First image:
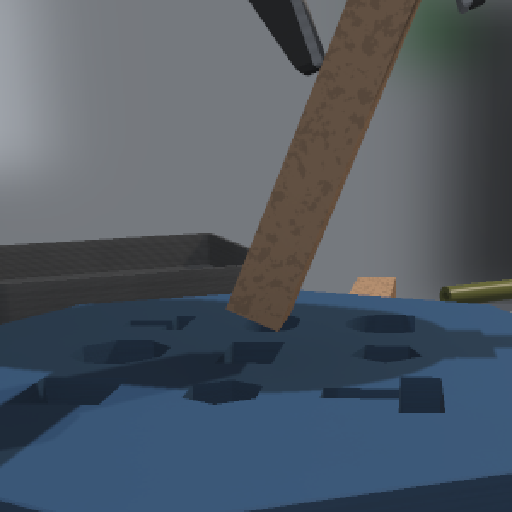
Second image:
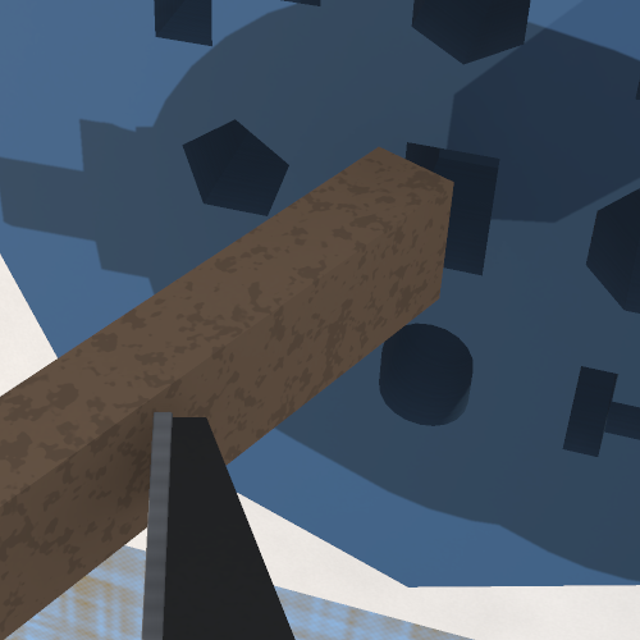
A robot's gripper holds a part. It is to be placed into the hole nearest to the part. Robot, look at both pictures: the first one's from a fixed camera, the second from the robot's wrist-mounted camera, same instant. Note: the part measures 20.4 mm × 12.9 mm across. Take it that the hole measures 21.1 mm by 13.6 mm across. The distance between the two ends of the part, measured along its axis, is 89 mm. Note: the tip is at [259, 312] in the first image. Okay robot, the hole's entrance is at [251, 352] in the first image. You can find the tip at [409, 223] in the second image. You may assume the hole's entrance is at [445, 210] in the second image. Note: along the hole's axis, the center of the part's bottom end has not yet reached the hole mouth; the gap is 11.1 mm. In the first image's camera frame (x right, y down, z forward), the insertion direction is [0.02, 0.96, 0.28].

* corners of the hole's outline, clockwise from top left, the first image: [232, 342], [284, 342], [272, 363], [214, 363]
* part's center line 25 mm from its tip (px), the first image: [298, 214]
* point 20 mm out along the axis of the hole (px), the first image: [247, 272]
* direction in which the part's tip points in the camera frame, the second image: [0.69, -0.50, 0.53]
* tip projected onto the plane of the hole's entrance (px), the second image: [427, 182]
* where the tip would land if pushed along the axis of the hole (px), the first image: [261, 356]

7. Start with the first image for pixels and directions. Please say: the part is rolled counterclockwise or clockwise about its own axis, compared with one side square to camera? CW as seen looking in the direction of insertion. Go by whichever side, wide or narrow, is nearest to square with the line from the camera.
clockwise

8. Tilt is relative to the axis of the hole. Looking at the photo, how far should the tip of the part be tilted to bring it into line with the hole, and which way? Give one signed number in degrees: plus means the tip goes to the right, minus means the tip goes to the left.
23.5°

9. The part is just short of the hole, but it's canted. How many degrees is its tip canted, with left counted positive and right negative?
+23.5°

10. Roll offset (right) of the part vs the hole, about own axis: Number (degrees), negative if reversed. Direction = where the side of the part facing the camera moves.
-0.3

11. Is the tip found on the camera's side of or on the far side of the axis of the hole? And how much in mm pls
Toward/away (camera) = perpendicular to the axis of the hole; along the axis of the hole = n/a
5 mm to the camera's side

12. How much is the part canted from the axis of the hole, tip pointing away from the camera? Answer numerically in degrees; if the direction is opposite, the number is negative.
3.7

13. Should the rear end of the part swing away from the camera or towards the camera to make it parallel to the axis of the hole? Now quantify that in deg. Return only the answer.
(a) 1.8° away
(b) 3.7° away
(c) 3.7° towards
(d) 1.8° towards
b

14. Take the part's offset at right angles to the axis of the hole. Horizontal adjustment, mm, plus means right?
-2 mm

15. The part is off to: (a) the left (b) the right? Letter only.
b
